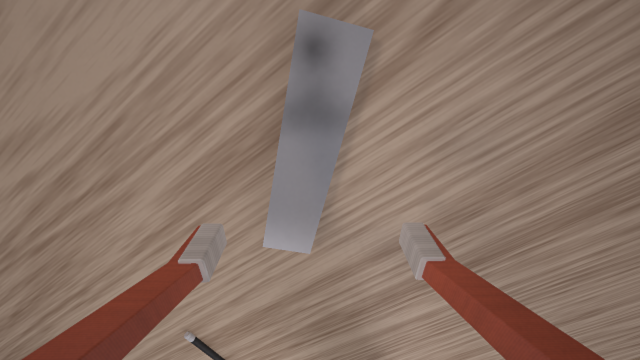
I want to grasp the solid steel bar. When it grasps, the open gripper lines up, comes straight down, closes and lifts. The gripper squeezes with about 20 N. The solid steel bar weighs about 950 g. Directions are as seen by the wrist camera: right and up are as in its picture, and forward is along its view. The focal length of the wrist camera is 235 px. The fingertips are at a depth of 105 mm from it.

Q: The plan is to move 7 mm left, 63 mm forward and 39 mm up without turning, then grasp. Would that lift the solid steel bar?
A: Yes.

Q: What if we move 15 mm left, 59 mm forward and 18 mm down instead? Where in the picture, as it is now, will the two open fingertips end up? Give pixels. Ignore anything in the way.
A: (237, 240) and (349, 239)

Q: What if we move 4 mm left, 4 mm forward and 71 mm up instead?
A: (220, 75) and (389, 77)

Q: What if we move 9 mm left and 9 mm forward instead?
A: (214, 229) and (376, 228)

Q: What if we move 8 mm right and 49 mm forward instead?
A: (268, 216) and (387, 215)

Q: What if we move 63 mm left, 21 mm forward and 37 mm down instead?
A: (123, 293) and (270, 291)

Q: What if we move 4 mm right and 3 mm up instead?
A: (234, 228) and (409, 226)

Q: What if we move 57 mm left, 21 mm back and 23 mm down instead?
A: (38, 312) and (261, 308)

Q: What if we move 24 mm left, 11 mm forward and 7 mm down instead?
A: (185, 243) and (344, 242)
